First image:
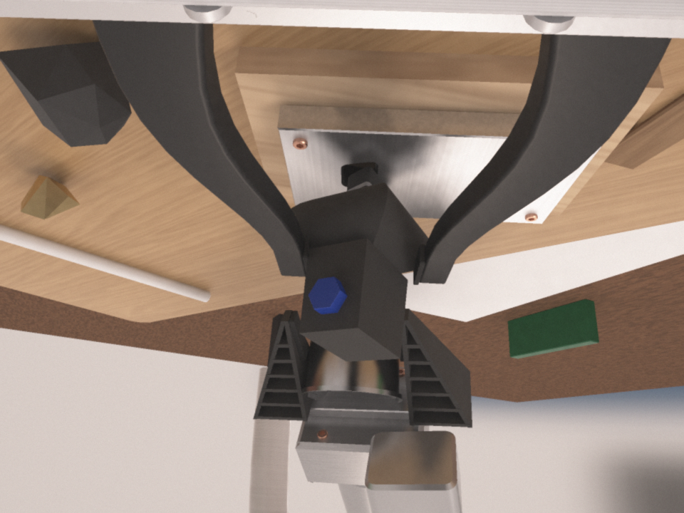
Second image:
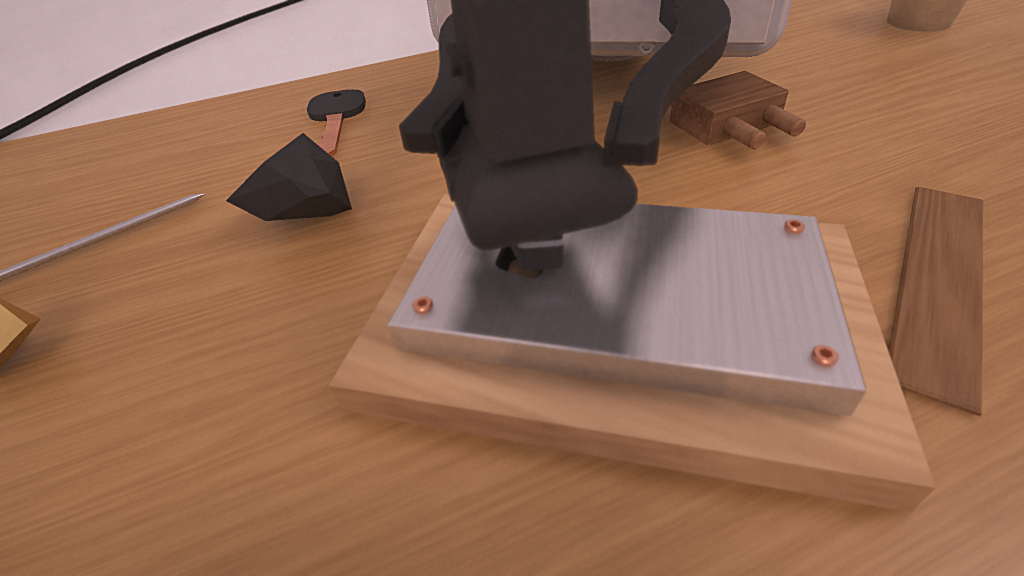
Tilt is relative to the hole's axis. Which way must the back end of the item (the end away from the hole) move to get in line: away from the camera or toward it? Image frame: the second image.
Toward it
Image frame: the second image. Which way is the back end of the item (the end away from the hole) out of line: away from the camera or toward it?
Away from the camera
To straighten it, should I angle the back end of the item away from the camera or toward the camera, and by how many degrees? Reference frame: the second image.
Toward the camera, 6 degrees
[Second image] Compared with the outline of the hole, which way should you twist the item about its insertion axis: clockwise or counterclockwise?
Twist it clockwise.
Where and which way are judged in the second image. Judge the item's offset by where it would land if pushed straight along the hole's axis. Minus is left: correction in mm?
-2.4 mm
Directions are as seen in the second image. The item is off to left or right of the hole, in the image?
Right
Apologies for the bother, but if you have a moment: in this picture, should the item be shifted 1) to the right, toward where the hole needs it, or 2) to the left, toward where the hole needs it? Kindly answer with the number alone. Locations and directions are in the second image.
2
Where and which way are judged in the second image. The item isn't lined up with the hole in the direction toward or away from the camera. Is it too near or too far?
Too near
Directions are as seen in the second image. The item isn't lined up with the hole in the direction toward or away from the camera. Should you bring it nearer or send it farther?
Farther
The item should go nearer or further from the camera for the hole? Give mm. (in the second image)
Further, 2.2 mm.
